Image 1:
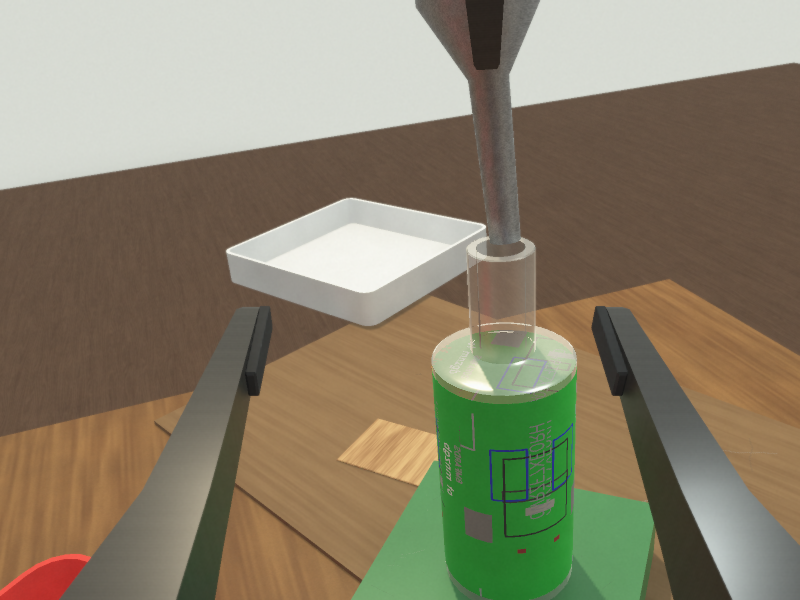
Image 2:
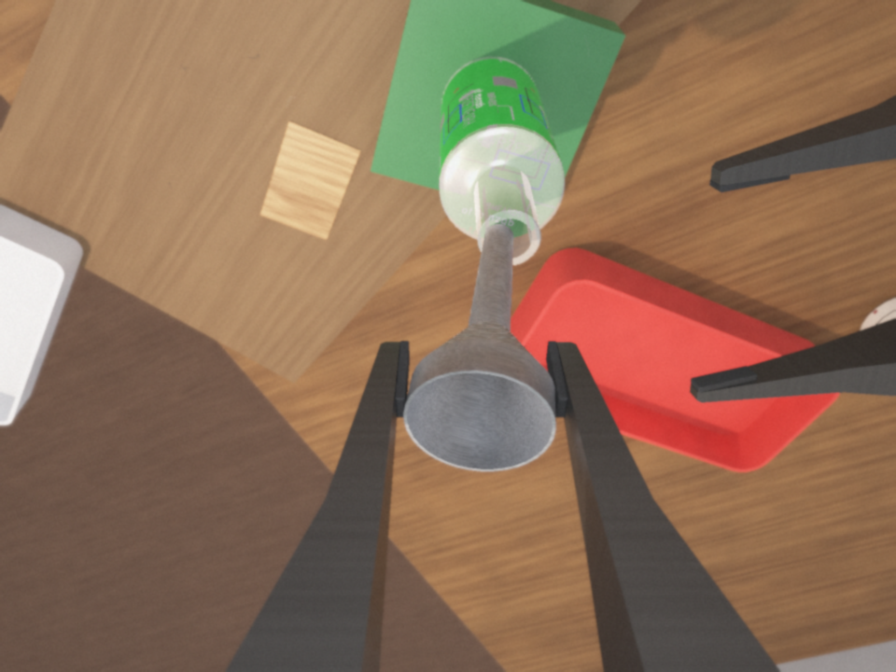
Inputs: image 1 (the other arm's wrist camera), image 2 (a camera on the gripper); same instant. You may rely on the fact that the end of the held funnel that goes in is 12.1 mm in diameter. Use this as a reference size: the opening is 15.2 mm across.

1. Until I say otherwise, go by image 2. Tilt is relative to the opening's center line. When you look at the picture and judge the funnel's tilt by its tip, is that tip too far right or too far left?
The tip is too far right.

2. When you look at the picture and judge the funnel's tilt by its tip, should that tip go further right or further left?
The tip should go further left.

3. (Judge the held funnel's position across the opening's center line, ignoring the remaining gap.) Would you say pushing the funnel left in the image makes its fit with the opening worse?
Yes

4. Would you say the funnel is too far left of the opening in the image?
Yes

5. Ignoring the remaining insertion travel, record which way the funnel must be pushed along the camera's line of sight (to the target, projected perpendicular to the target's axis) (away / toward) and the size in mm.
Away, 2 mm

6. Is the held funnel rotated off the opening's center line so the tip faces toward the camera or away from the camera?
Toward

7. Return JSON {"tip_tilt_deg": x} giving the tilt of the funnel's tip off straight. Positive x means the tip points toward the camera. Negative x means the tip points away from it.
{"tip_tilt_deg": 3.4}
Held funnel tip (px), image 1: [505, 240]
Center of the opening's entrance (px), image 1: [500, 247]
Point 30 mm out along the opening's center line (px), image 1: [498, 152]
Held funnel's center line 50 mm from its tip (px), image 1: [488, 75]
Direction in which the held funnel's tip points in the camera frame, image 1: [0.14, 0.94, 0.32]
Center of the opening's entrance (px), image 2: [509, 239]
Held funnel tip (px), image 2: [499, 236]
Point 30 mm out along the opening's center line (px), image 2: [516, 289]
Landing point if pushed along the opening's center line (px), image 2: [498, 235]
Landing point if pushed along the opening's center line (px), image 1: [505, 242]

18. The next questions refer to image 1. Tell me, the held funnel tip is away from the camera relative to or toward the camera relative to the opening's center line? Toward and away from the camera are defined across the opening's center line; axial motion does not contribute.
Away

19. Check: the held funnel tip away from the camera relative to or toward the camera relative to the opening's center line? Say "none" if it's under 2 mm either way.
Away
